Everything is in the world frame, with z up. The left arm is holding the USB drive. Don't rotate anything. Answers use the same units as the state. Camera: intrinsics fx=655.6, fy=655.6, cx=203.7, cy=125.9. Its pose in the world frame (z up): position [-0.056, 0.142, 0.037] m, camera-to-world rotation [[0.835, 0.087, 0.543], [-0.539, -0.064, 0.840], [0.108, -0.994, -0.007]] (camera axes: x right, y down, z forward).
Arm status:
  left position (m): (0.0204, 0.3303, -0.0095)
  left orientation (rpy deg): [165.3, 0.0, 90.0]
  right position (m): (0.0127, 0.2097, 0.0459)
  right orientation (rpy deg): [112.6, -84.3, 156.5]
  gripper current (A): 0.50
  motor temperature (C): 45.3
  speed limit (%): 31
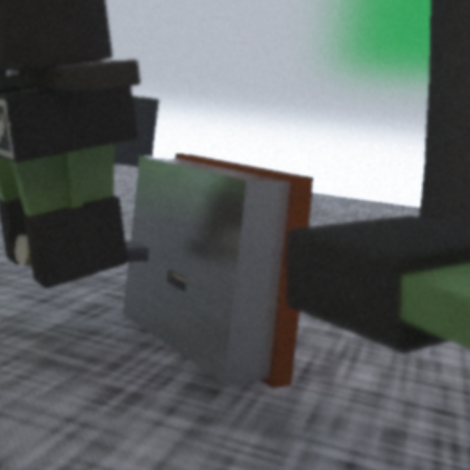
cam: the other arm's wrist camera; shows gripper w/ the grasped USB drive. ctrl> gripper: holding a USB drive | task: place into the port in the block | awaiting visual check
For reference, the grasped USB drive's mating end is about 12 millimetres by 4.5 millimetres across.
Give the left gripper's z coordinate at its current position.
-0.0095 m
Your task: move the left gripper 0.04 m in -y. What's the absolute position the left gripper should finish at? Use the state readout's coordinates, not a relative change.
(0.0204, 0.2903, -0.0095)
